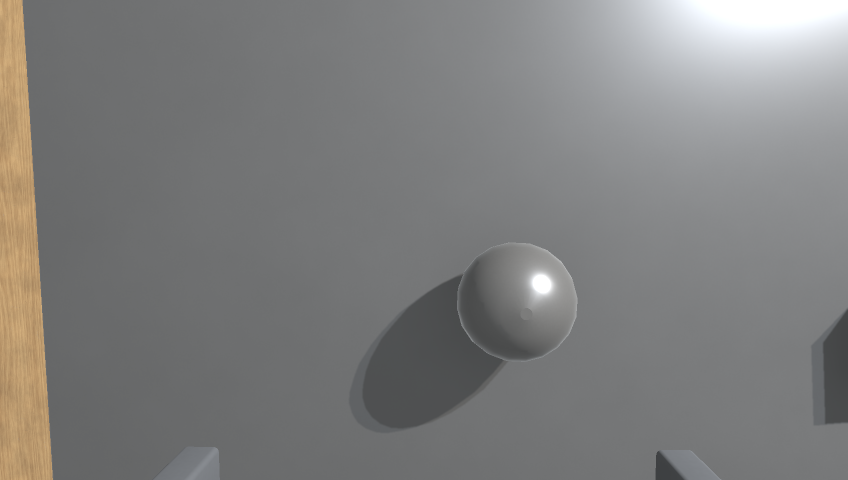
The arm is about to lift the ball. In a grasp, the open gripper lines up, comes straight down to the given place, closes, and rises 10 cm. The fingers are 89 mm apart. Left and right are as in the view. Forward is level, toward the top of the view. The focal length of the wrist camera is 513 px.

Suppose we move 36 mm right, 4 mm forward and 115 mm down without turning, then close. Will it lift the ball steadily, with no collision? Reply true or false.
true

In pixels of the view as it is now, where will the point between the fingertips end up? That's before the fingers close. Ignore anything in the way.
(520, 320)
